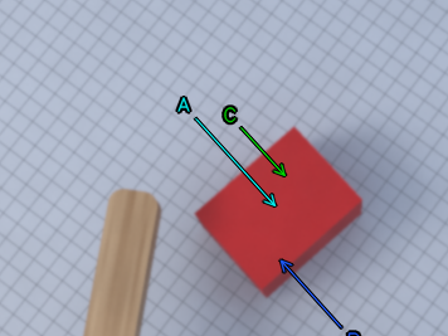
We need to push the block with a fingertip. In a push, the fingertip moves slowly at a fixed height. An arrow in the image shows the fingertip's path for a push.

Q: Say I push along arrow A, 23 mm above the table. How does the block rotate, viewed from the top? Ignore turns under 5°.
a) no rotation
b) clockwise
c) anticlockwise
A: a
